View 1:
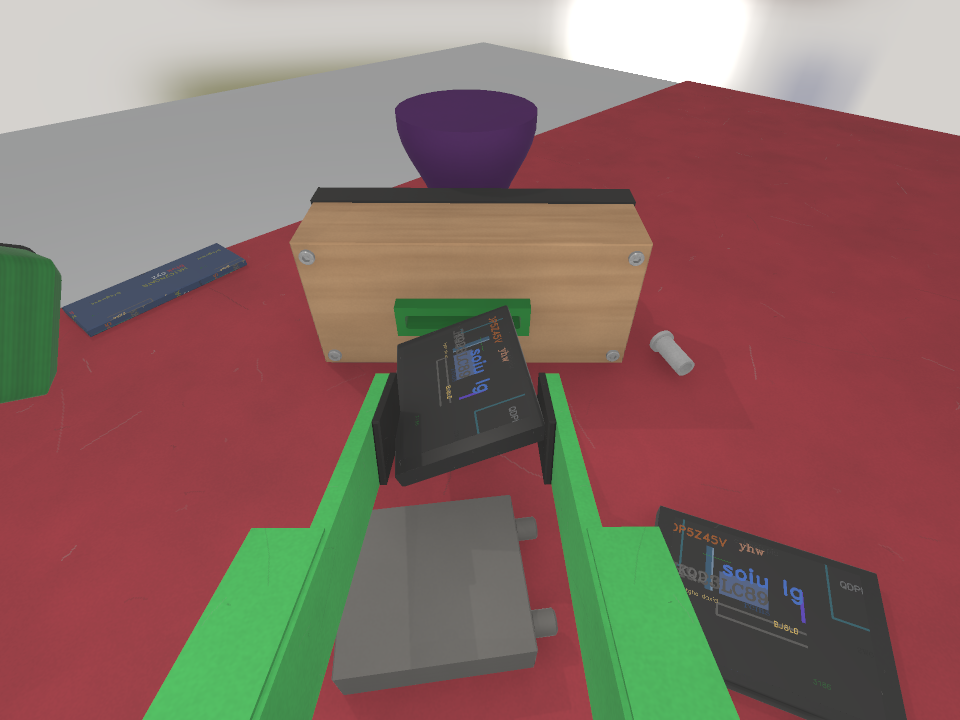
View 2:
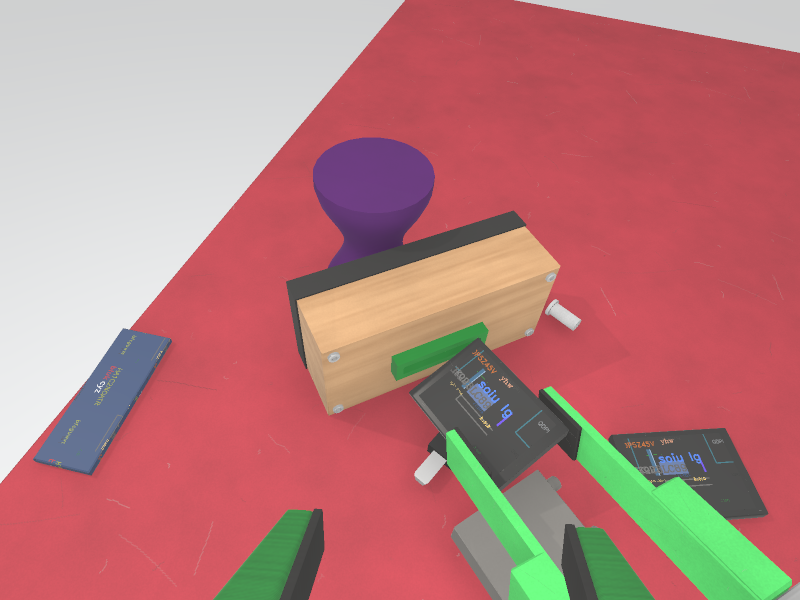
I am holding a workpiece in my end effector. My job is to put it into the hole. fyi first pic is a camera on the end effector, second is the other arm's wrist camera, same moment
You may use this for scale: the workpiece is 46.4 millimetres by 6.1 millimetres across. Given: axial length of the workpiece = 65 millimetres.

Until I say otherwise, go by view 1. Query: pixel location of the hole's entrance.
(463, 322)
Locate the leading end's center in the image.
(453, 330)
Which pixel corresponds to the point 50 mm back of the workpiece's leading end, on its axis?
(466, 421)
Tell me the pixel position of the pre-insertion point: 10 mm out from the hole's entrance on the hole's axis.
(462, 338)
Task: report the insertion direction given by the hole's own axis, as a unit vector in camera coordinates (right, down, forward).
[-0.01, -0.68, 0.73]
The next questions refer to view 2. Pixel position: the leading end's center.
(444, 366)
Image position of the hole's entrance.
(442, 355)
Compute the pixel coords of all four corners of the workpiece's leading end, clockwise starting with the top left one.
(408, 392), (478, 337), (480, 342), (411, 396)
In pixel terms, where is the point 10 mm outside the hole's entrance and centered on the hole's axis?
(452, 370)
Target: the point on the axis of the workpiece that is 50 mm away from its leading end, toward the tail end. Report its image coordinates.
(509, 439)
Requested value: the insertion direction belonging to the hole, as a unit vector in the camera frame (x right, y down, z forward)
[-0.44, -0.71, 0.56]
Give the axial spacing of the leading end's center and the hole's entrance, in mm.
8 mm
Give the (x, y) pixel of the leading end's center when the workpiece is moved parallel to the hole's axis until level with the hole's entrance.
(437, 355)
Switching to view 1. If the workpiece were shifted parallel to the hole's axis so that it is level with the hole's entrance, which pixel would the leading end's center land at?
(454, 318)
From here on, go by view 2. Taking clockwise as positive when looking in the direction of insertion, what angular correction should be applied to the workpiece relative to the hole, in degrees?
18.8°
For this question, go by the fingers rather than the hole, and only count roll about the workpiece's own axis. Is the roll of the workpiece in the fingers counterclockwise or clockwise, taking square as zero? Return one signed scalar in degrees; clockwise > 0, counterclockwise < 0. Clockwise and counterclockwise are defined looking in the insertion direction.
-19.1
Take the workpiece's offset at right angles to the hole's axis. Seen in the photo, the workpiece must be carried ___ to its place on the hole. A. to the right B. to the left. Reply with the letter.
A
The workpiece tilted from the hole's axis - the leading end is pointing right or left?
left
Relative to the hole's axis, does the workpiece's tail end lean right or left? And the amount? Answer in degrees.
right, 8.8 deg
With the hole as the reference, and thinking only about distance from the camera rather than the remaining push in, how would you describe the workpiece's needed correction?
Further from the camera
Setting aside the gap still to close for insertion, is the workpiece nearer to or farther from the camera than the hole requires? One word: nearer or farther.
nearer
